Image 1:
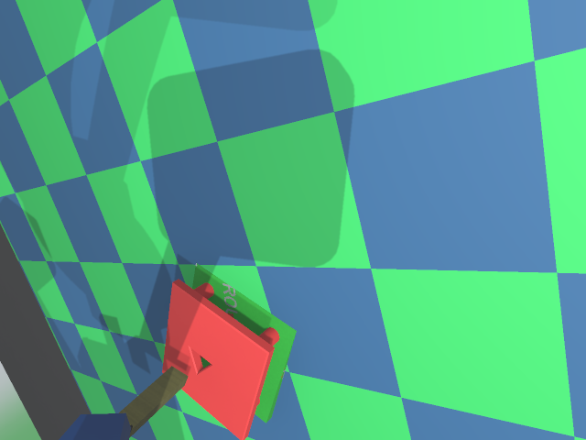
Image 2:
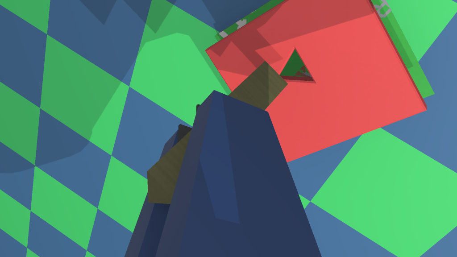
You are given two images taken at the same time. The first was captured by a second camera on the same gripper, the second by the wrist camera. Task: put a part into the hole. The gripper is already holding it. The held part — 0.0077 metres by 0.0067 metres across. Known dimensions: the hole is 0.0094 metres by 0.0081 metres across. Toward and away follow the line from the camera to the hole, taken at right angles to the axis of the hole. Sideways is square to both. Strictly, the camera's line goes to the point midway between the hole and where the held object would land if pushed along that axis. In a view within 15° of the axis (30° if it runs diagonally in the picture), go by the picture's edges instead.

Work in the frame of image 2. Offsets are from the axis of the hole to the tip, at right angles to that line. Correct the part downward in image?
No
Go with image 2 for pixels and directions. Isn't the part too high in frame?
No
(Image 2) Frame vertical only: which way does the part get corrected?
Toward the top
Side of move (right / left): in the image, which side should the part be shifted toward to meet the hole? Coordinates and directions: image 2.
Right
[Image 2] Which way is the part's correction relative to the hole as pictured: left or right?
Right
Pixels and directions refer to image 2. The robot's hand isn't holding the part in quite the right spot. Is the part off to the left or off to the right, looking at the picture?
It's off to the left.
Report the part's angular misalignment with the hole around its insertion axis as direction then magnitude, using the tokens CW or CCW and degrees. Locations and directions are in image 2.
CCW 15.8
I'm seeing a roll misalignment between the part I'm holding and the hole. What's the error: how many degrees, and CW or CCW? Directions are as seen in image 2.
15.8° CCW
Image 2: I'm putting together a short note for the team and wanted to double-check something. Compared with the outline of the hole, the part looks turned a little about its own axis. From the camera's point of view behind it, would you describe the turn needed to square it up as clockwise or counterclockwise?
Clockwise
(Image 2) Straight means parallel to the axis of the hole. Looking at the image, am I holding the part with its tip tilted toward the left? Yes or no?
No
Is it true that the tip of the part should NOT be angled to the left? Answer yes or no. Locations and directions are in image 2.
no
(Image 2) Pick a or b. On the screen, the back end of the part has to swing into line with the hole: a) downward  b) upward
b
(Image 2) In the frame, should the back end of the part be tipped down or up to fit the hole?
up
